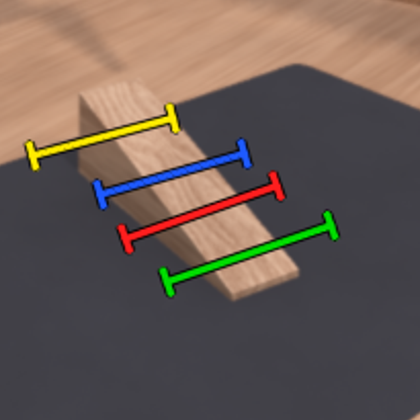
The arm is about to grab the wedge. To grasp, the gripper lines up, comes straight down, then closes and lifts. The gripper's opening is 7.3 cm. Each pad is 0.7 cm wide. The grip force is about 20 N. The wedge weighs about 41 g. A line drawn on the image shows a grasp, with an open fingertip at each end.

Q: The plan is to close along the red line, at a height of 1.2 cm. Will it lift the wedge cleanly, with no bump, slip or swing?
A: Yes
